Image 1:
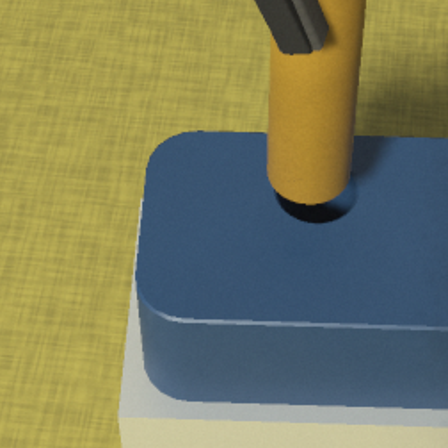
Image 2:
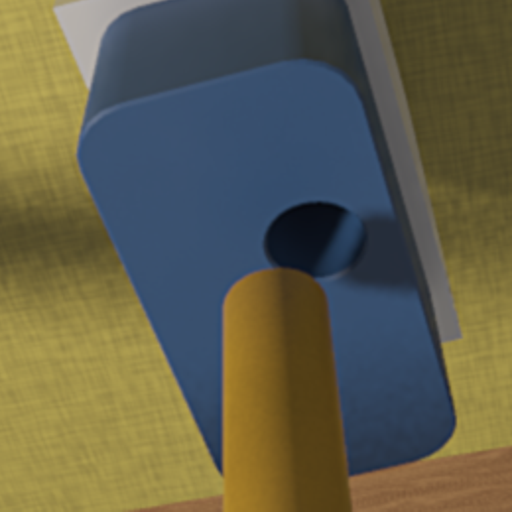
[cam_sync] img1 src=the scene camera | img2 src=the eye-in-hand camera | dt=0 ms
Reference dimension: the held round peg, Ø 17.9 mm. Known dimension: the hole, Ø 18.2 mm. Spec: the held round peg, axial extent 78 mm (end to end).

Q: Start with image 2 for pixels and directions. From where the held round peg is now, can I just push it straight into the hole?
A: No. Shift the held round peg 7.8 mm right and 0.6 mm farther from the camera. Then push it straight in.
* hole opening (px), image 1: [316, 188]
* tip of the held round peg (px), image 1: [308, 170]
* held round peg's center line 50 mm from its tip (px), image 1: [318, 7]
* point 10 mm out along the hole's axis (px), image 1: [318, 161]
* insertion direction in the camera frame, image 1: [-0.01, 0.66, 0.75]
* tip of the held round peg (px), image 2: [276, 308]
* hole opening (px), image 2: [316, 242]
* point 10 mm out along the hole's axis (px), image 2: [319, 280]
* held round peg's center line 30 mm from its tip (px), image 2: [284, 456]
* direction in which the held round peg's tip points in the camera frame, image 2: [-0.07, -0.46, 0.88]
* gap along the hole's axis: 16.5 mm
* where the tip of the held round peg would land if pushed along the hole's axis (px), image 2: [273, 243]
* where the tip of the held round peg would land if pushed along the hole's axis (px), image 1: [306, 215]
